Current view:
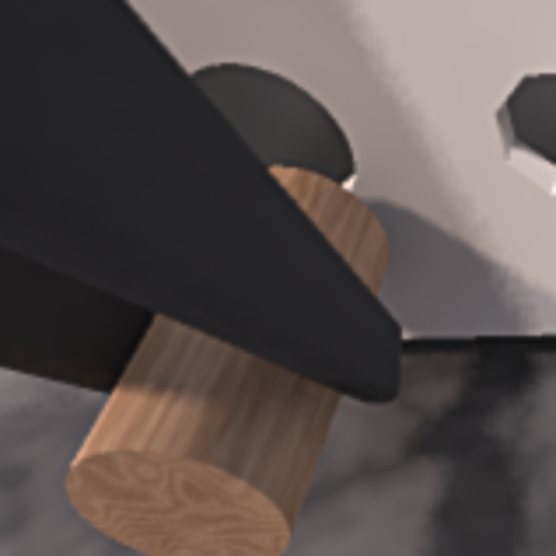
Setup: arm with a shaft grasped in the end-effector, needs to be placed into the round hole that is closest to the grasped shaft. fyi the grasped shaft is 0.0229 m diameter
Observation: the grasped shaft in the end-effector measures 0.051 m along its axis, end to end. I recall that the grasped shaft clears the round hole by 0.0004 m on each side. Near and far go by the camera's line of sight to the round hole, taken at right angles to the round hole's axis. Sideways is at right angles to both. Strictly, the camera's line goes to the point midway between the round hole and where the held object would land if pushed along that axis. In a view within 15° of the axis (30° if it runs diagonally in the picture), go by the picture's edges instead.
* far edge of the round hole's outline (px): (240, 202)
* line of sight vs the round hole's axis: 40°
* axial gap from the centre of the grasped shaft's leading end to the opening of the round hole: 3 mm
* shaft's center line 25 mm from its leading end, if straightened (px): (255, 353)
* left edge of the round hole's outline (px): (174, 94)
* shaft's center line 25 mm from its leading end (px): (255, 353)
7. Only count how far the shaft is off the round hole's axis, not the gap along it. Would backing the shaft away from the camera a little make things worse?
Yes
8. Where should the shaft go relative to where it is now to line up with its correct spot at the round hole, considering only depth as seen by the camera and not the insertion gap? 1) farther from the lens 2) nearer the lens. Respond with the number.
2
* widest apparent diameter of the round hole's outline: 201 px
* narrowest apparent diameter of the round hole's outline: 130 px
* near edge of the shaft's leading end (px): (337, 183)
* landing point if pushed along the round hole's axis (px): (315, 221)
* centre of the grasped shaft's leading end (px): (308, 235)
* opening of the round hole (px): (266, 146)
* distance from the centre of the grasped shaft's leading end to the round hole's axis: 13 mm
